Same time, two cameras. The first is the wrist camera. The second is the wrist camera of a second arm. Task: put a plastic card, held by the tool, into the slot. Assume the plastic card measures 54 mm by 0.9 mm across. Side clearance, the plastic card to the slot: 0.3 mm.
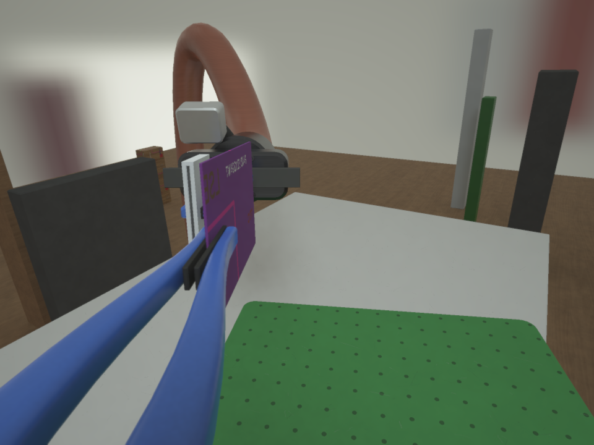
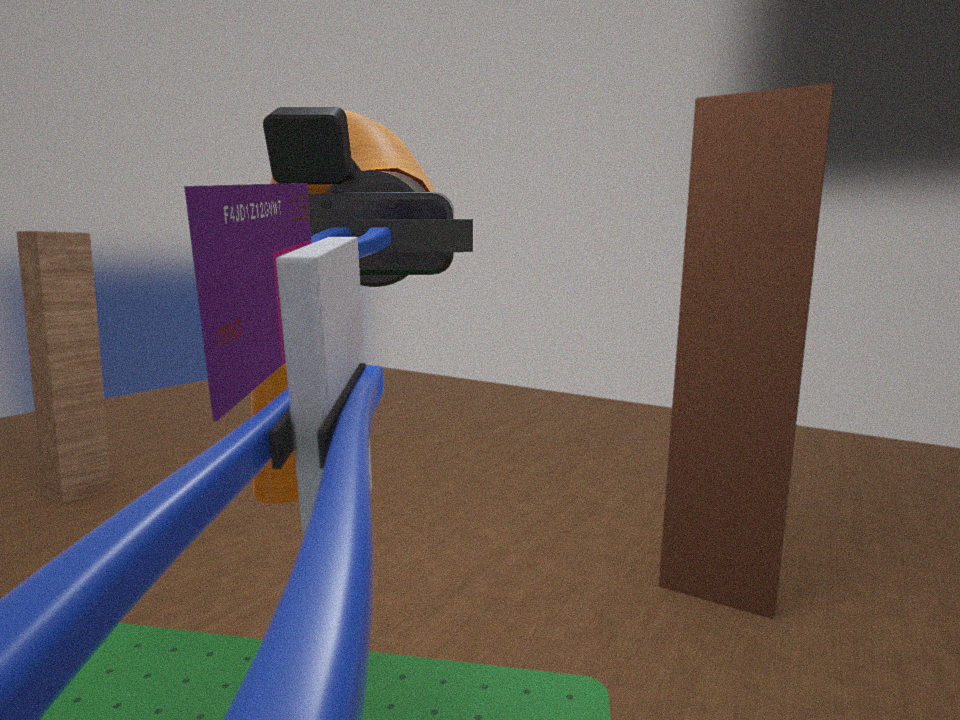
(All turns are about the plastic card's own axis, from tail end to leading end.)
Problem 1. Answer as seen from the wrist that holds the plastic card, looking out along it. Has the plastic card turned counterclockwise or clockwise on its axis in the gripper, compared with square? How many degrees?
1° counterclockwise
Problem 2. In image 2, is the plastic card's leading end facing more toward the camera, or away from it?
toward
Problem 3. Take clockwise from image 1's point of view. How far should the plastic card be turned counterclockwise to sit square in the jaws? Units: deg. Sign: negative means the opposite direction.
-1
